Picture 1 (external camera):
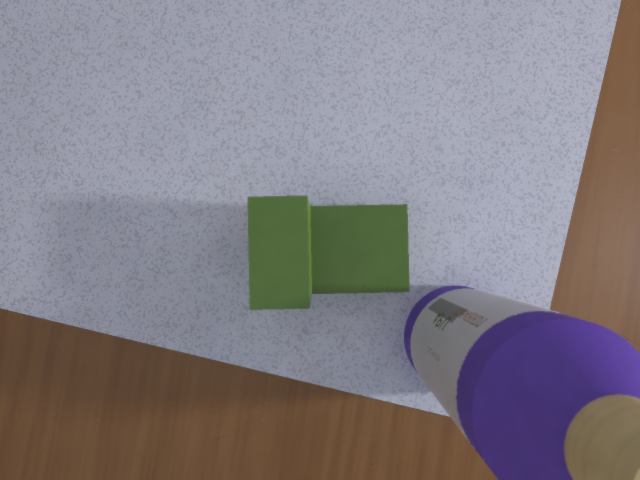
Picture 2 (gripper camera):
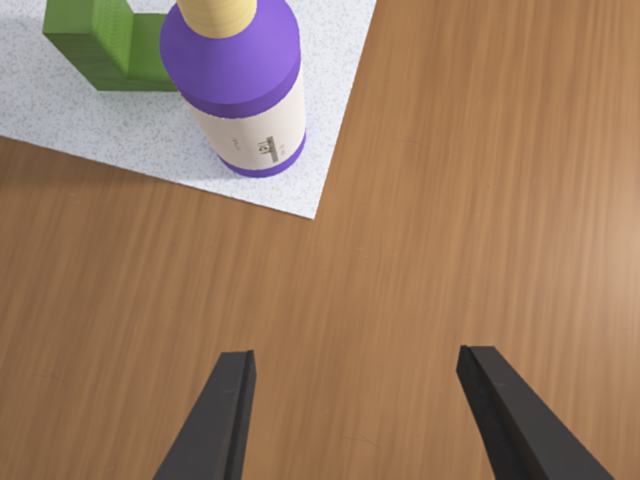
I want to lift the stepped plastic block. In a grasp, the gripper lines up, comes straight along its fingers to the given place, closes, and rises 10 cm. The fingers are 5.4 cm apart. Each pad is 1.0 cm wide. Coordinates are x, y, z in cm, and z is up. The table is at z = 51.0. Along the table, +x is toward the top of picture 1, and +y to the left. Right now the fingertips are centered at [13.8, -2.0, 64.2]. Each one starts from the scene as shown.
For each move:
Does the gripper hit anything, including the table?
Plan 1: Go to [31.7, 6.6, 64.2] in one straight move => No
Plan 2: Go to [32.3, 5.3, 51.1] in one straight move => Yes
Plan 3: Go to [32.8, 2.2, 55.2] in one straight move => Yes
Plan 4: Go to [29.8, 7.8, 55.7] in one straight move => Yes
